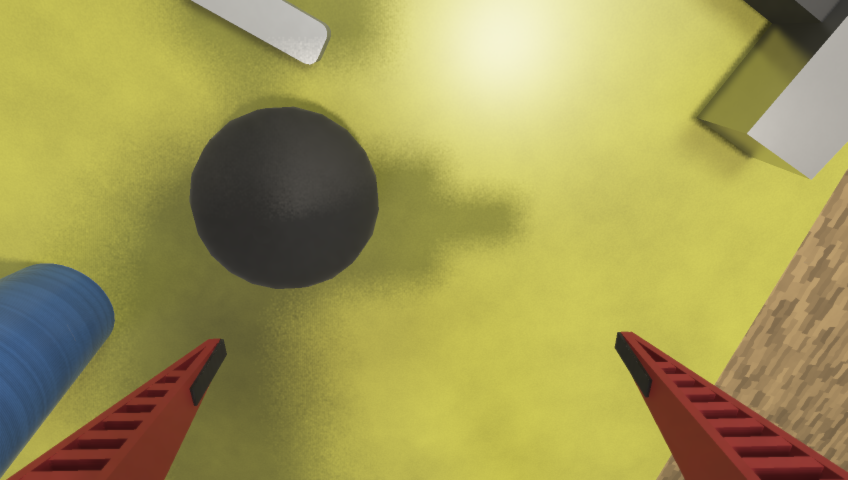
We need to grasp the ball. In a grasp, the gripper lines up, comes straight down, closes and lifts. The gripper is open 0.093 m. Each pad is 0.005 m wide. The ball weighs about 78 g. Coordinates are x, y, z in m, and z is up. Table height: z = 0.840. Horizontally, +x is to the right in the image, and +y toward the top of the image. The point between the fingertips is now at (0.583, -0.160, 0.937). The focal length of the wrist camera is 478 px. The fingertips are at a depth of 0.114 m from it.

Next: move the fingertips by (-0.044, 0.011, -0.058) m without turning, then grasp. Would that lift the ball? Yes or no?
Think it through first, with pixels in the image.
Open fingertips: (151, 217) and (426, 212)
Their height above the table: 0.039 m
Way in: clear.
The fingers overlap it by 0.023 m from their tips.
Width at the pads: 0.059 m
Once gripped, the pads press on it about 10° from head-on.
Weight: about 78 g
Center of mass: (289, 199), 0.003 m horizontally from the middle of where it's gripped
The pads can hold that.
Answer: Yes
